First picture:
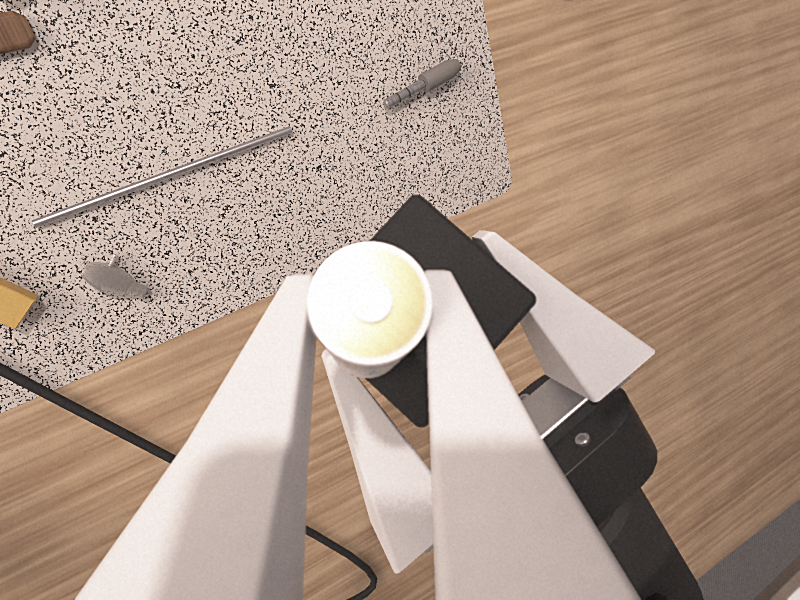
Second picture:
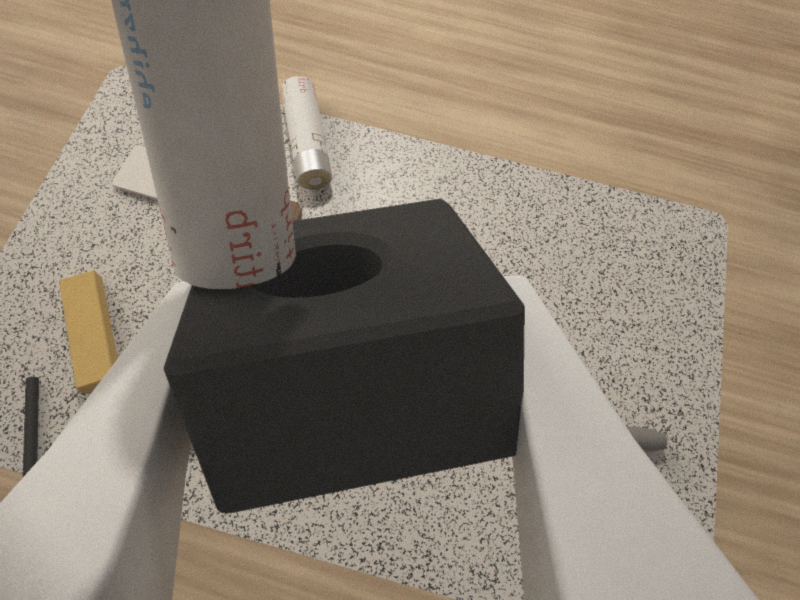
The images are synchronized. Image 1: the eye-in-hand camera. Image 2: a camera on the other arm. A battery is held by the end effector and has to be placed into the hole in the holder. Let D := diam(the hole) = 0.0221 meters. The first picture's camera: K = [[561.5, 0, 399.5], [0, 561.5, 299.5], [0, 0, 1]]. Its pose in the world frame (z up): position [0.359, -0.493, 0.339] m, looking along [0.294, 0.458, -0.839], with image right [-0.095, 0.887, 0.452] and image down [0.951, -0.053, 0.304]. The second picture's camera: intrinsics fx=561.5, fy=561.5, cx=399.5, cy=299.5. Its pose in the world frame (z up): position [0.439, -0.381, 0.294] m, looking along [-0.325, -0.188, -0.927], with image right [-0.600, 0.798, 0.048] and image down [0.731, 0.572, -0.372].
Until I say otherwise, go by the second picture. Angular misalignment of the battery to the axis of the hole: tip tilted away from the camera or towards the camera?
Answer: Away
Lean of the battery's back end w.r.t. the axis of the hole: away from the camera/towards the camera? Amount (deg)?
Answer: Towards, 3°
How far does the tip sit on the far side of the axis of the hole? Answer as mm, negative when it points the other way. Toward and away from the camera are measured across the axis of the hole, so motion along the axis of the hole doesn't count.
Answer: 4.9
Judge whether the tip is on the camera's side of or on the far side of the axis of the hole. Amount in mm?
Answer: Far side, 4.9 mm
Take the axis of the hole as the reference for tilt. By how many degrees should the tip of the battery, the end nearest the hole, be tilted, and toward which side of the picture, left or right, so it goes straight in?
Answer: 5° to the right
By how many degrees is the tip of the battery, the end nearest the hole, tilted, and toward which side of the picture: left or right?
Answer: 5° to the left
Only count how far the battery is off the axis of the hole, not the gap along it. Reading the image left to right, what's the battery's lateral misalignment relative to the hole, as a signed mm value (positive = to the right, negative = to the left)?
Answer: -14.1 mm
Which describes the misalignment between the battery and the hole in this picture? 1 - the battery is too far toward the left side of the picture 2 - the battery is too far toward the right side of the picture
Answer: 1
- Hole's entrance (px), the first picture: [408, 312]
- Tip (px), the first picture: [366, 341]
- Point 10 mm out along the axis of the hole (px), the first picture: [408, 308]
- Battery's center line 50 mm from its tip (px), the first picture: [369, 318]
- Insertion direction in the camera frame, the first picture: [0.04, 0.13, 0.99]
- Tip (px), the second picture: [236, 260]
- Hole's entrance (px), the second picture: [319, 261]
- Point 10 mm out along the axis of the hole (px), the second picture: [309, 207]
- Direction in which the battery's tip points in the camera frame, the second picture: [-0.01, 0.85, 0.52]
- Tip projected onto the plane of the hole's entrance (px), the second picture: [237, 266]
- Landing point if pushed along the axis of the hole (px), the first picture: [367, 341]
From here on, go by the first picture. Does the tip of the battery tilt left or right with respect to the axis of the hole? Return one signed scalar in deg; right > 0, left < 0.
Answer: -6
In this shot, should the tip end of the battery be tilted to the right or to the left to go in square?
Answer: It should be tilted to the right.
